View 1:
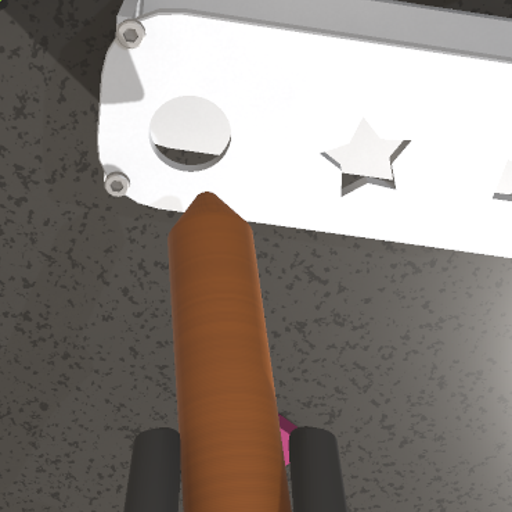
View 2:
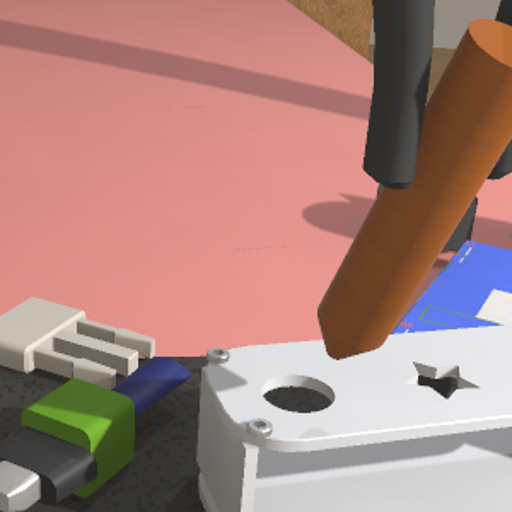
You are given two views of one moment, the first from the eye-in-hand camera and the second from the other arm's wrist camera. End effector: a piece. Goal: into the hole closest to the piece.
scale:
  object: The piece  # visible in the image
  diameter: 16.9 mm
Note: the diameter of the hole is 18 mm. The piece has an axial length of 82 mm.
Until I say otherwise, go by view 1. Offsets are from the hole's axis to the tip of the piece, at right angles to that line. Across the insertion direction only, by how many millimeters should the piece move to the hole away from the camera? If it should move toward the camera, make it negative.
-7.2 mm

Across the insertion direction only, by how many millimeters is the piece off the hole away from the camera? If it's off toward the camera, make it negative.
+7.2 mm

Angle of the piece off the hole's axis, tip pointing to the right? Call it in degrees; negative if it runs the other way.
-8

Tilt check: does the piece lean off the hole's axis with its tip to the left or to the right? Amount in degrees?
left, 8°

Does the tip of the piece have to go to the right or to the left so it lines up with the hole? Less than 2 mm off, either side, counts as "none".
left

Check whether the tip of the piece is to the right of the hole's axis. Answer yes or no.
yes

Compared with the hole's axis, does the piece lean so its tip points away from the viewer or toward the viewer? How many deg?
toward, 21°

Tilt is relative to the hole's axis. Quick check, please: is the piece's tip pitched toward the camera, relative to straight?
Yes
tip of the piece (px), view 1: (206,198)
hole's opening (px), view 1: (189,134)
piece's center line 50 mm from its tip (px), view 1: (229,431)
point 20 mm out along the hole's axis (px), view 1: (184,178)
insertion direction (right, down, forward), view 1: [0.04, -0.53, 0.85]
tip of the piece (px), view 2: (334,352)
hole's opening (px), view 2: (298,393)
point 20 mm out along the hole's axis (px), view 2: (306,319)
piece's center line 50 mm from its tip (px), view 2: (431,185)
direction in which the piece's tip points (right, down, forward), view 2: [-0.35, 0.65, 0.67]
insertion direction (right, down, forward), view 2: [-0.09, 0.88, 0.47]
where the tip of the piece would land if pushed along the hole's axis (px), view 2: (327,405)
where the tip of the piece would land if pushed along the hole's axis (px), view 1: (208,166)
